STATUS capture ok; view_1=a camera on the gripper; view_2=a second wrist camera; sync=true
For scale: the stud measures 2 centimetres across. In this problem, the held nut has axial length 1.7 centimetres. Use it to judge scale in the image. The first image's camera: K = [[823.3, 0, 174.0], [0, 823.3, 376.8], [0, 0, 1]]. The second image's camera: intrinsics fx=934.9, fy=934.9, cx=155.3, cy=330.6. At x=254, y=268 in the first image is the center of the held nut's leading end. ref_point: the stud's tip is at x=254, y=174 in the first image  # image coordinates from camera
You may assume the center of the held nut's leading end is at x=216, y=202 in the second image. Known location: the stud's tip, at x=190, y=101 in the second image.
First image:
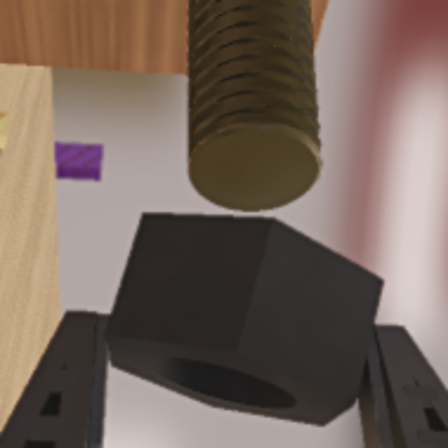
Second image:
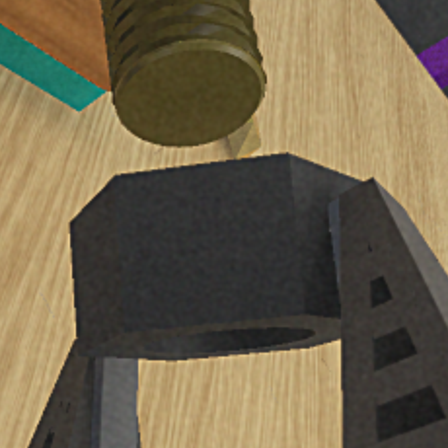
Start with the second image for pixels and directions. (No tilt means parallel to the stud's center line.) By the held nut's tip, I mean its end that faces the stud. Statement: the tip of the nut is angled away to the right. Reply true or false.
true
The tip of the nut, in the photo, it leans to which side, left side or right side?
right
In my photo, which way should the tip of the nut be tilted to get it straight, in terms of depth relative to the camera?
Away from the camera
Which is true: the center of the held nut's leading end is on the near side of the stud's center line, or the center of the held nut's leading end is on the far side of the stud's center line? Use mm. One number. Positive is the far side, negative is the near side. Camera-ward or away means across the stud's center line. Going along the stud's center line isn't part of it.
+2
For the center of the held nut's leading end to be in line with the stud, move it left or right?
Left
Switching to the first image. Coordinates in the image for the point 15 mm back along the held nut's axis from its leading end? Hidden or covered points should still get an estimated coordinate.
x=226, y=370
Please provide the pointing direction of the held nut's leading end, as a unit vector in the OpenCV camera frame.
[0.27, -0.94, 0.20]
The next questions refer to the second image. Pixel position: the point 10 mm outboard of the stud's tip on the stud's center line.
x=201, y=164
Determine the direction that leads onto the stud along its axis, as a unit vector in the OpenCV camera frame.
[-0.11, -0.88, 0.46]
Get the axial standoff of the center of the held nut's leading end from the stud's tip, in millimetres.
15 mm
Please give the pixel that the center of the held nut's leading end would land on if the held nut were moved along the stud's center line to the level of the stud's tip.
x=200, y=108
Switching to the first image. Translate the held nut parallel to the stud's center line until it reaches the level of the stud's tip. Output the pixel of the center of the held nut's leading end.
x=252, y=182
